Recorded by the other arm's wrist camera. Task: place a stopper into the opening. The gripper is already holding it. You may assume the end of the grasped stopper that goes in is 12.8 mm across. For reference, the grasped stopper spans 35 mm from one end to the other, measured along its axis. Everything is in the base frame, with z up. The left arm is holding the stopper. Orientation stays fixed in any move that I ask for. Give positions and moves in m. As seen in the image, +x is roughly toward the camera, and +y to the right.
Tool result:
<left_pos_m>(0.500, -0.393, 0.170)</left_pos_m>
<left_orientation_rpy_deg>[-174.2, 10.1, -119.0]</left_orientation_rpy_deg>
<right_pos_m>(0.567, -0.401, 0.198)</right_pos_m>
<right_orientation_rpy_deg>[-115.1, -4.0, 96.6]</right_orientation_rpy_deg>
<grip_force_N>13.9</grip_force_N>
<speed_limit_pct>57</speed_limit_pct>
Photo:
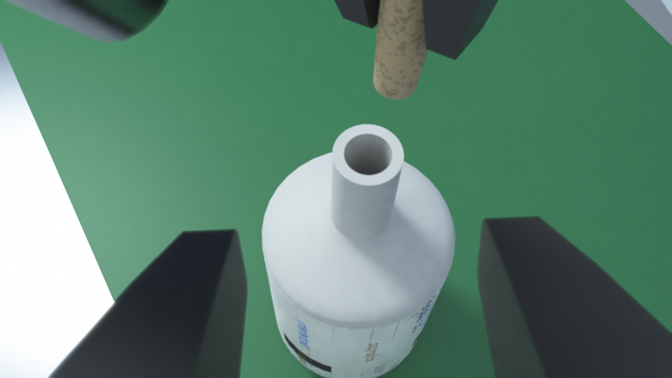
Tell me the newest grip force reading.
13.9 N

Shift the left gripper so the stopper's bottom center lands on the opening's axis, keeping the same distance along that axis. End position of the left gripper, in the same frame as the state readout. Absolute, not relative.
(0.509, -0.398, 0.170)

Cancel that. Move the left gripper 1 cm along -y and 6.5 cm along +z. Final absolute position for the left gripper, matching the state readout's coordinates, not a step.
(0.500, -0.403, 0.235)
